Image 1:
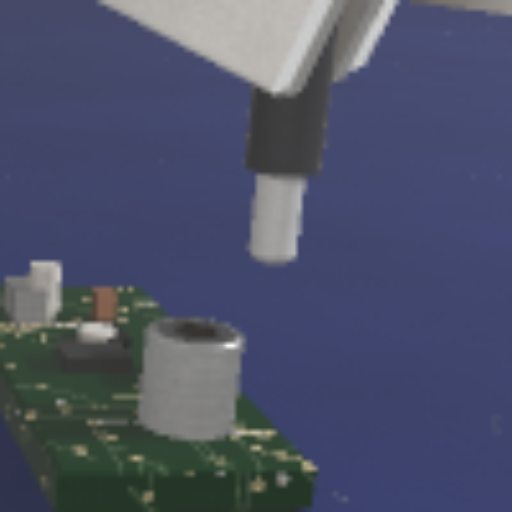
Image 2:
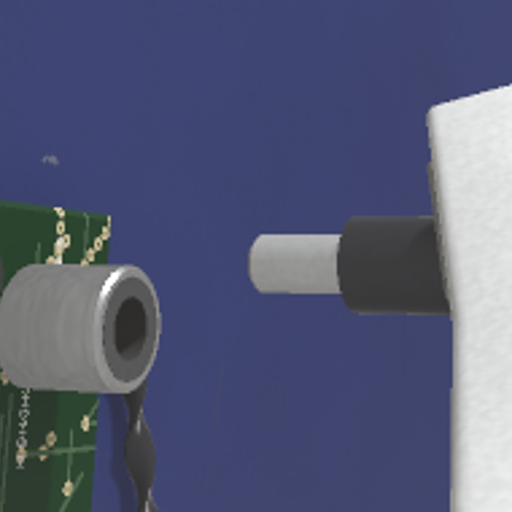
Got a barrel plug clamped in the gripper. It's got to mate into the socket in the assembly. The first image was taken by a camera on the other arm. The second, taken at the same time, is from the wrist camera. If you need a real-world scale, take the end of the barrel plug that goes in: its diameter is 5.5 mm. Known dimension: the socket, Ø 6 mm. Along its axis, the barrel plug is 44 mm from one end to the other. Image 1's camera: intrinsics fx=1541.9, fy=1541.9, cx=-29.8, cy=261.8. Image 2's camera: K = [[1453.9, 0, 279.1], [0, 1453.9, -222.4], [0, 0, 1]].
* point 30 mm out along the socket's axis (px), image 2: (412, 338)
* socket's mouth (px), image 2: (130, 328)
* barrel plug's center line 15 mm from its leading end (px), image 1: (285, 135)
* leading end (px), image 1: (271, 259)
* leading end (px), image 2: (256, 263)
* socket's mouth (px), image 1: (195, 331)
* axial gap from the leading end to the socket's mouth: 10.8 mm
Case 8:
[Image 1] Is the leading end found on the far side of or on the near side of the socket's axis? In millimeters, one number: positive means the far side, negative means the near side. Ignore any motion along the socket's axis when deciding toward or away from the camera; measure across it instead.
-2.9
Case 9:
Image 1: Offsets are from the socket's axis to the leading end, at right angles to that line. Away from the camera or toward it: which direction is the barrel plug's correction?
Away from the camera.
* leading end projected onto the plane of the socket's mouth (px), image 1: (261, 345)
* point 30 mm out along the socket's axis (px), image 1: (220, 89)
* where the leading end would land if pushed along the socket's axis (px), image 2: (164, 262)
